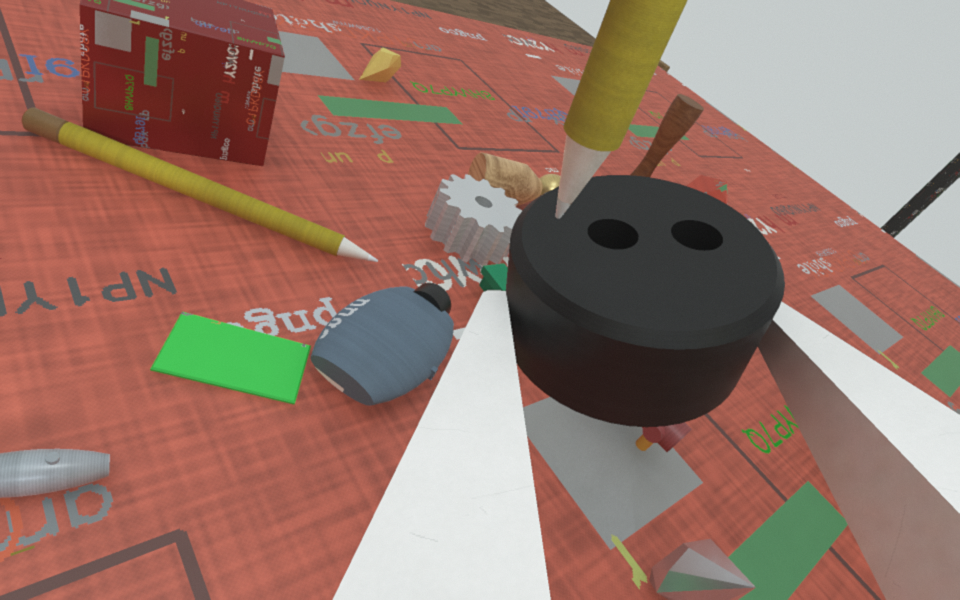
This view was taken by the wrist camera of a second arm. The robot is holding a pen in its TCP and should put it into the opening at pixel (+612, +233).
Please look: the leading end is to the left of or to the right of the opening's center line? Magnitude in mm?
Left, 10.7 mm

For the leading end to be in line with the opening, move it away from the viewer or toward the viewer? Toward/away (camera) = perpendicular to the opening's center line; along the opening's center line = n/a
Away

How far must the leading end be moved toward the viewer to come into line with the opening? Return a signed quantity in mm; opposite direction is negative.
-9.4

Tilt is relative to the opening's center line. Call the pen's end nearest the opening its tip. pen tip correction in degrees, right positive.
12

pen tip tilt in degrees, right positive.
-12

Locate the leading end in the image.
x=557, y=216

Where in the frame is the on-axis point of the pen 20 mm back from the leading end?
x=599, y=117

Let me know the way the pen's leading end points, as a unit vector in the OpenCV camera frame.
[-0.22, 0.67, 0.71]

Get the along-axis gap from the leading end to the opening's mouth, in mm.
8.3 mm

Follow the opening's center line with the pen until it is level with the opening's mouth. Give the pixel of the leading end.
x=552, y=252

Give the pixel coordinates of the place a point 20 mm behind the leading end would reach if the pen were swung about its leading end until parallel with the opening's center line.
x=574, y=111
